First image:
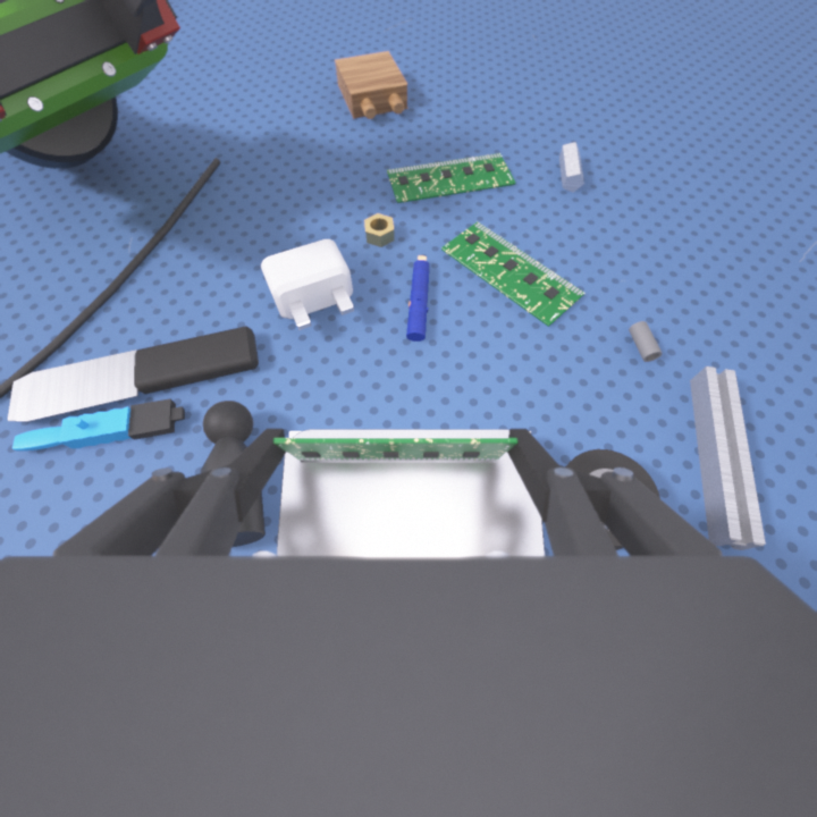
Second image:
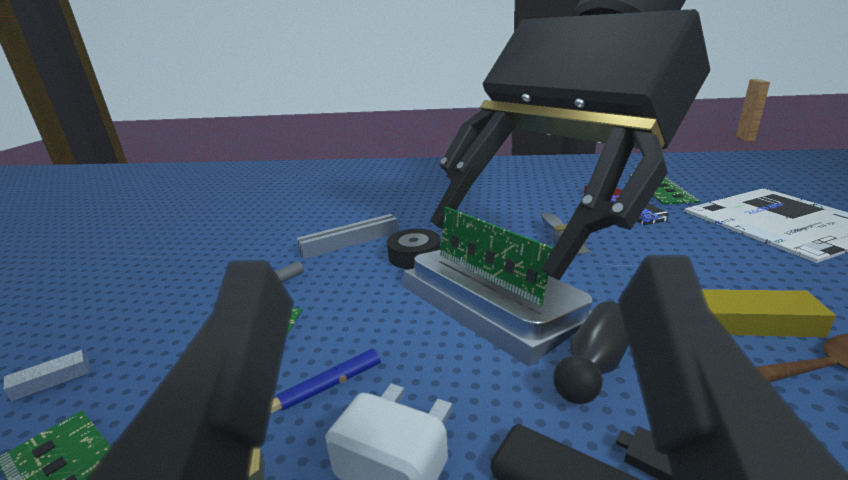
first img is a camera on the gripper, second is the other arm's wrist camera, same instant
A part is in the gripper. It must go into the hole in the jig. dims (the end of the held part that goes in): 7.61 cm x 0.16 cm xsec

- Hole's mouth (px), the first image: [398, 459]
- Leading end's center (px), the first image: [397, 457]
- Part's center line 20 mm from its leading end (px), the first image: [396, 447]
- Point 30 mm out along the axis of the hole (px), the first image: [396, 443]
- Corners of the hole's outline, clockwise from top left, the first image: [302, 456], [494, 456], [494, 462], [302, 462]
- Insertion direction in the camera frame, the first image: [0.00, 0.29, 0.96]
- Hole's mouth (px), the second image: [484, 284]
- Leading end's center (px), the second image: [485, 278]
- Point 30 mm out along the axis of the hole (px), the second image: [491, 234]
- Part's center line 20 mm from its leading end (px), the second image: [490, 244]
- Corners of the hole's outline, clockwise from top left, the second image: [439, 262], [442, 261], [540, 312], [537, 313]
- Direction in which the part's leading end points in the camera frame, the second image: [-0.08, 0.94, 0.33]
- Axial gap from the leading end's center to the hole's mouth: 4.3 mm
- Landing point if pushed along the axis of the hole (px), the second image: [484, 284]
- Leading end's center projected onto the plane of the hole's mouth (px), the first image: [398, 459]

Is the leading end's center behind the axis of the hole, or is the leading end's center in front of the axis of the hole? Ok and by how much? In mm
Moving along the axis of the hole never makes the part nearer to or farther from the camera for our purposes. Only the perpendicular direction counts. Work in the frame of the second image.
Behind, 0.1 mm
